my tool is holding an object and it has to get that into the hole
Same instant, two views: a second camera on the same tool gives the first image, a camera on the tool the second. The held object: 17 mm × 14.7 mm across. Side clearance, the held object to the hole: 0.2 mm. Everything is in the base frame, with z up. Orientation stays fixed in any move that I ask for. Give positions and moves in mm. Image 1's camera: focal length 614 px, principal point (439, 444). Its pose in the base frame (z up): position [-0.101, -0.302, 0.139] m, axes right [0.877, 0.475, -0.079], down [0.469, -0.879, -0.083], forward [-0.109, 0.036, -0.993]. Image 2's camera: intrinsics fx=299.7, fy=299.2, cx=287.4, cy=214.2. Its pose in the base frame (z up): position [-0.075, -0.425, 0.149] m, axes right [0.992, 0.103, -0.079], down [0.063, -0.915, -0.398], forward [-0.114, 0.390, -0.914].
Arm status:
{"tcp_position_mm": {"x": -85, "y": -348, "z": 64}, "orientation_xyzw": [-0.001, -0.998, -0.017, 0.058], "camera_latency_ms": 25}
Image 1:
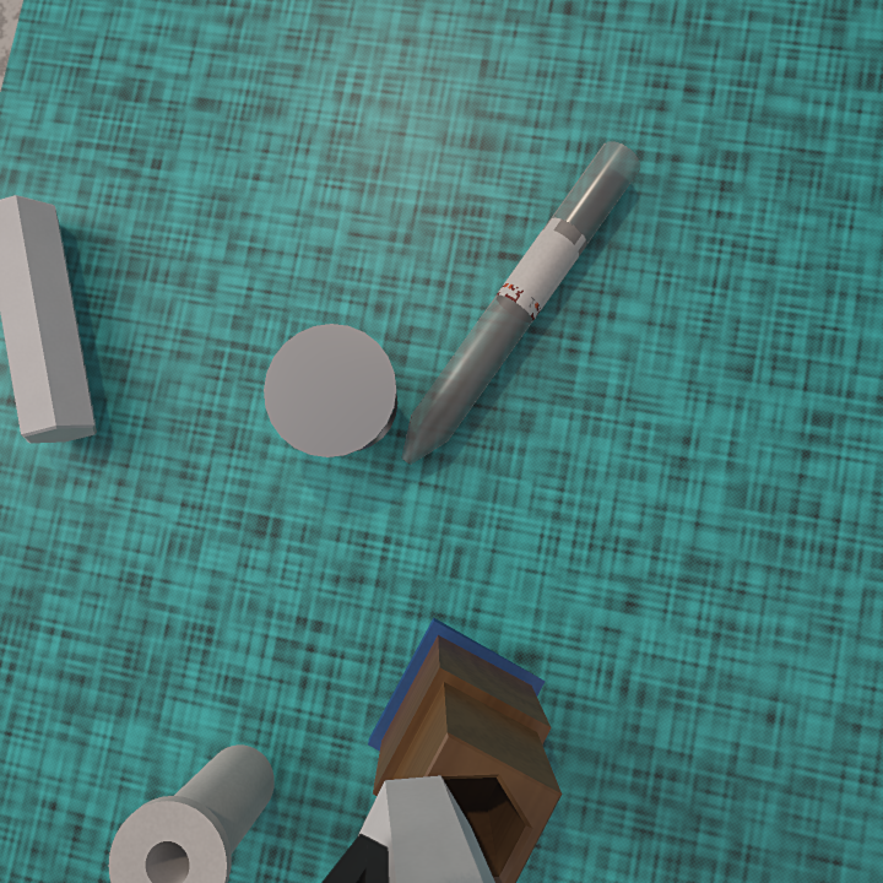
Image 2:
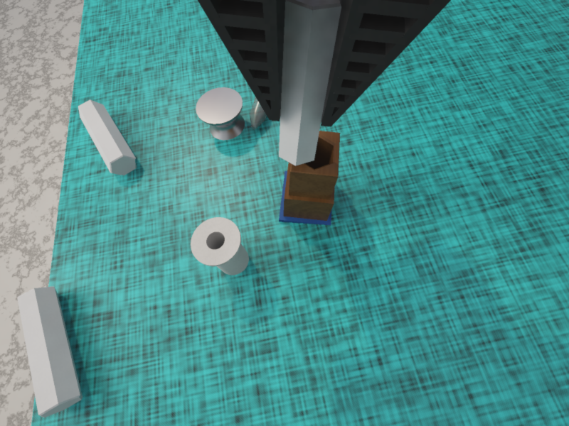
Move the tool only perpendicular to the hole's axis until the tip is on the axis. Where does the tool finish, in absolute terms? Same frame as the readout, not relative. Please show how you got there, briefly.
Now at {"x": -85, "y": -348, "z": 64}
Move by {"x": 8, "y": 3, "z": -1}
x: -85 + 8 = -77
y: -348 + 3 = -345
z: 64 - 1 = 63
So: {"x": -77, "y": -345, "z": 63}
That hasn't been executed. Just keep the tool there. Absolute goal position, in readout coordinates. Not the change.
{"x": -85, "y": -348, "z": 64}
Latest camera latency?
25 ms
